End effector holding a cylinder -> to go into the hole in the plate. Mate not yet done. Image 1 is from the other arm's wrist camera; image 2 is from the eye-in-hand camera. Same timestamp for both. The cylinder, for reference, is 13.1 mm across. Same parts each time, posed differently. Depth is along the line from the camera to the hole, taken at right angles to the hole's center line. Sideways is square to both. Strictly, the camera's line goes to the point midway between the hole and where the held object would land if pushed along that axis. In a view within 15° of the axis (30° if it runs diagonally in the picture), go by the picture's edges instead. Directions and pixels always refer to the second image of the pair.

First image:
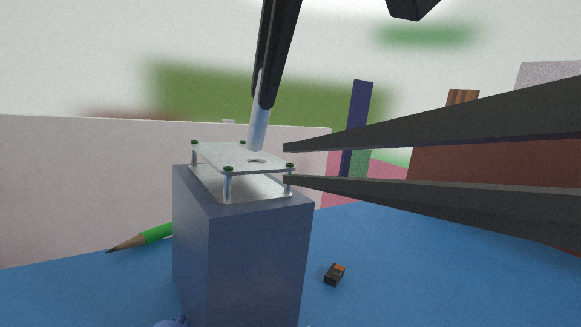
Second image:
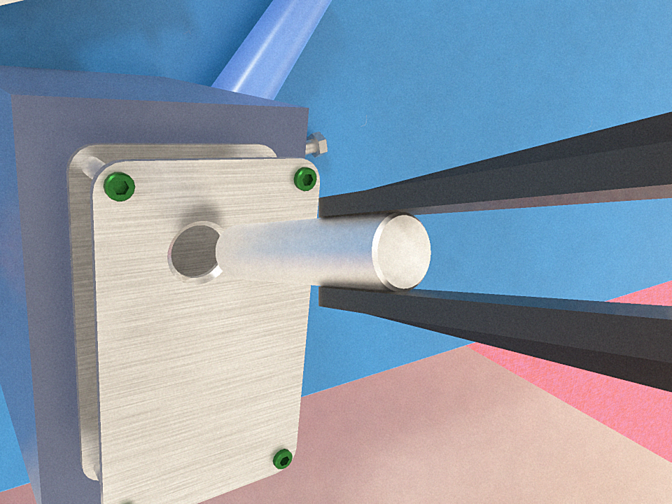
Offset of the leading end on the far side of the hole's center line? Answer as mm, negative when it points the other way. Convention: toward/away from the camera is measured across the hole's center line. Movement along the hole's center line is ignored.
1.8
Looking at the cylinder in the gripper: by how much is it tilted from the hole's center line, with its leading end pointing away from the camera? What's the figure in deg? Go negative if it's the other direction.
10

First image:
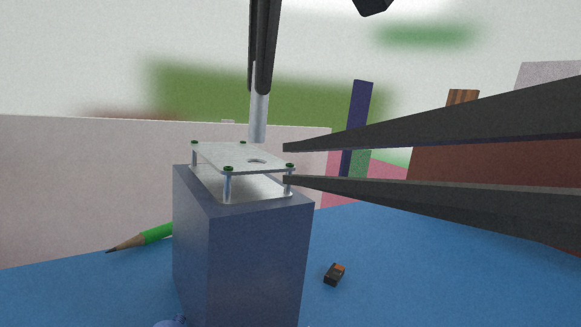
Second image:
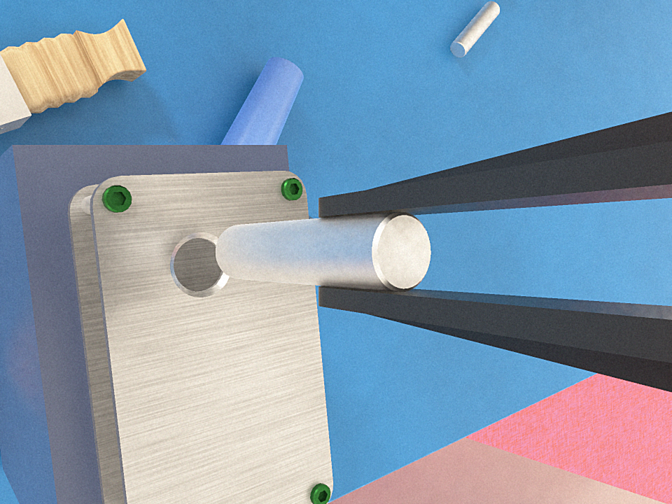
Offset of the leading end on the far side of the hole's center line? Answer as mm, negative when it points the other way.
2.5
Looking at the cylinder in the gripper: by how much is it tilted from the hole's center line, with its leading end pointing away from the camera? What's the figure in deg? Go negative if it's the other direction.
0

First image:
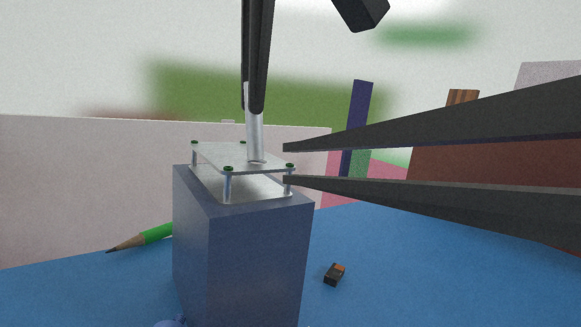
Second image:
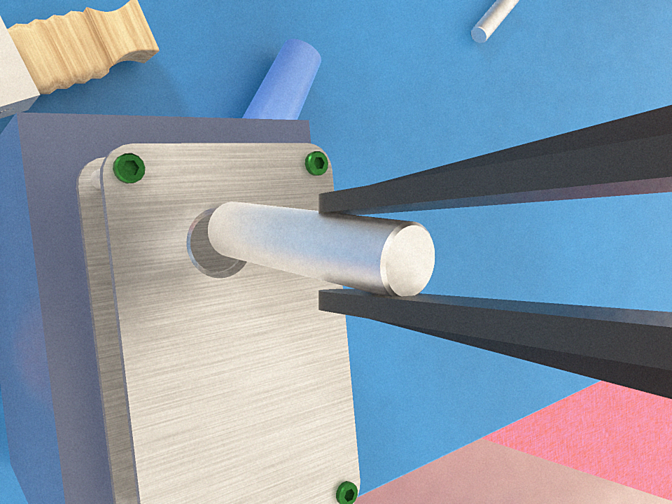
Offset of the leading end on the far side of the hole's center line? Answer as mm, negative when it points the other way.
1.9
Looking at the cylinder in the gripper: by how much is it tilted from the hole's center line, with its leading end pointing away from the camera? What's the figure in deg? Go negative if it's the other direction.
-4

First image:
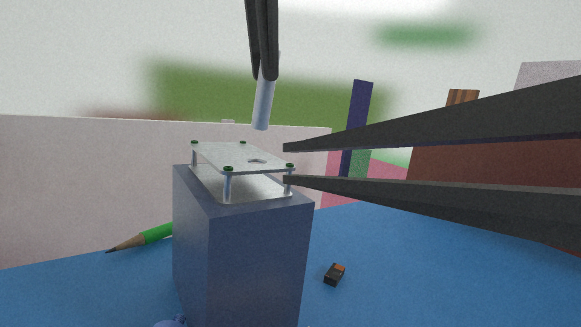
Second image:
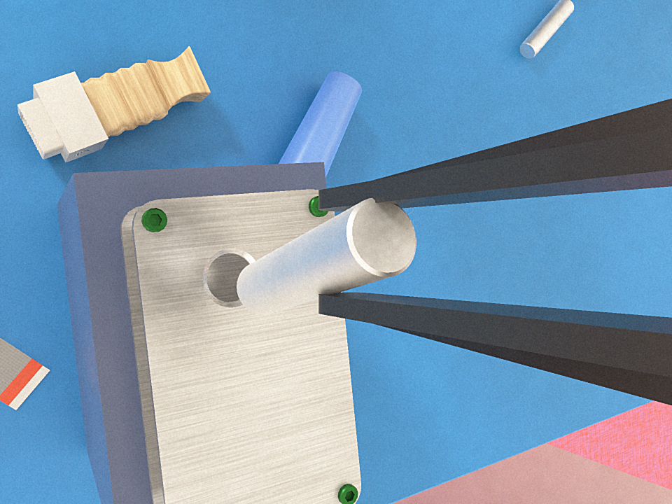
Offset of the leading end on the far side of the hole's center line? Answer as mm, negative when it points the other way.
-0.5
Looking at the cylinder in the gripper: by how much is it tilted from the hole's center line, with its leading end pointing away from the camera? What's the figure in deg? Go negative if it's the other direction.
2
